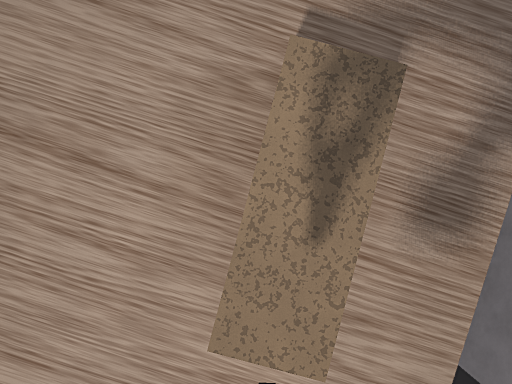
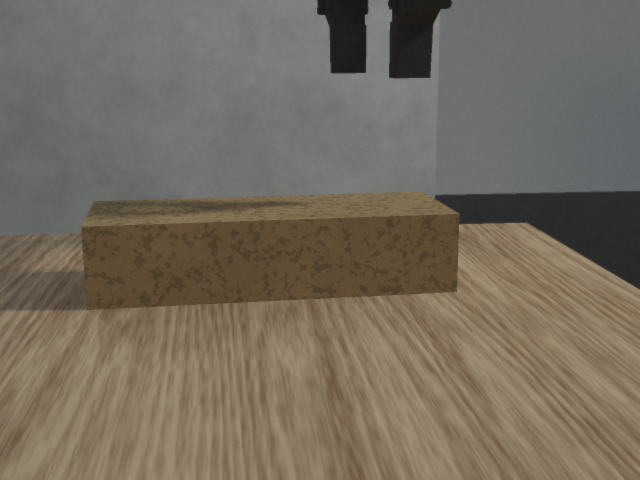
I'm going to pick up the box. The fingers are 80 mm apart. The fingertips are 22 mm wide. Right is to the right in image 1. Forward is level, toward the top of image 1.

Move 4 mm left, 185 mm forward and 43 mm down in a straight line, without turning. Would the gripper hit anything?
No.
